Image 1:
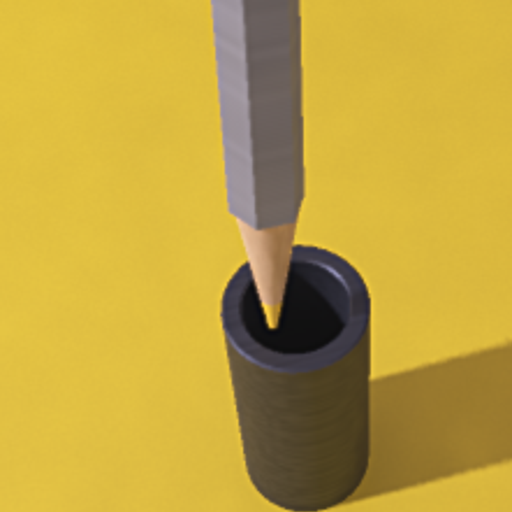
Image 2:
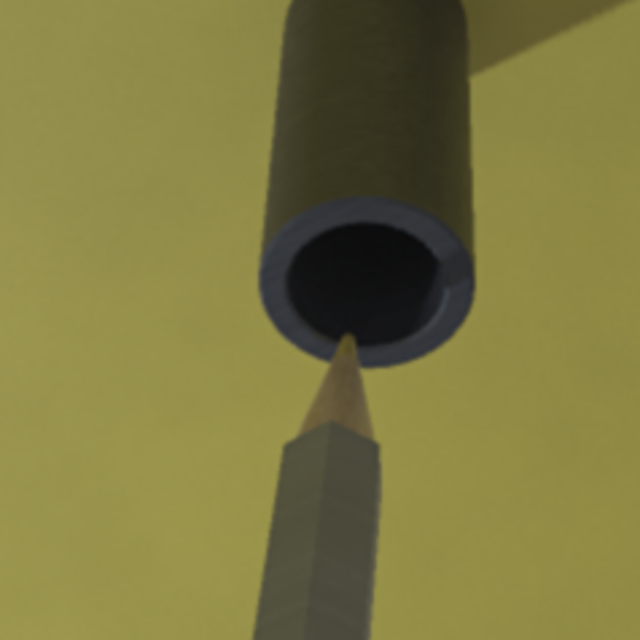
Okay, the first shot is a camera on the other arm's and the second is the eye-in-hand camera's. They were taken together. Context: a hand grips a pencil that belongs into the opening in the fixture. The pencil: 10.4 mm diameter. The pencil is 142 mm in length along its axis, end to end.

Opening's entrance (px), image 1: (295, 305)
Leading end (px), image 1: (273, 325)
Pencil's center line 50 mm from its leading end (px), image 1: (258, 45)
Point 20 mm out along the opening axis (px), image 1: (289, 227)
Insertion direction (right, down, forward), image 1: [-0.01, 0.56, 0.83]
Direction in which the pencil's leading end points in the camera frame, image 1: [-0.02, 0.69, 0.72]
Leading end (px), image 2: (348, 339)
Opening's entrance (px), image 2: (366, 288)
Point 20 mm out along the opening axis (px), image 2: (361, 416)
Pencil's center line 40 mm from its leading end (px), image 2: (321, 564)
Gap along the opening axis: 1.9 mm
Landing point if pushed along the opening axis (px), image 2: (348, 327)
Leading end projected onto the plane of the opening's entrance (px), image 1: (273, 332)
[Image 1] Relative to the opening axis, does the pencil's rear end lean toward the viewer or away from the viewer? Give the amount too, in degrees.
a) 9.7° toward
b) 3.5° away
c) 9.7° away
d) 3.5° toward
c
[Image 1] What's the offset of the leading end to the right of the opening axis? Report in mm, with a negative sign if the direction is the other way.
-3.5
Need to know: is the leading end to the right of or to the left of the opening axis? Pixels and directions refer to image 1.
Left
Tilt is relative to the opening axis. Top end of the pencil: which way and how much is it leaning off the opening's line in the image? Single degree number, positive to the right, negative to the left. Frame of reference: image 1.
1.9°
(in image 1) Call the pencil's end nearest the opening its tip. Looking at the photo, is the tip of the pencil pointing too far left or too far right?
It's pointing too far left.
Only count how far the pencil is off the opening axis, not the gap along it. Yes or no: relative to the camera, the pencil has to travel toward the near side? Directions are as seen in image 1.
No
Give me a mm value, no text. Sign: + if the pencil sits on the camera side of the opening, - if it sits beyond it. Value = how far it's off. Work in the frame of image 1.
4.2
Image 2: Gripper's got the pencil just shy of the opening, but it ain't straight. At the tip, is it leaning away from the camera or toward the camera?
Away
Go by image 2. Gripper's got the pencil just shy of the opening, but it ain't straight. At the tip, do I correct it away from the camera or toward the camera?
Toward
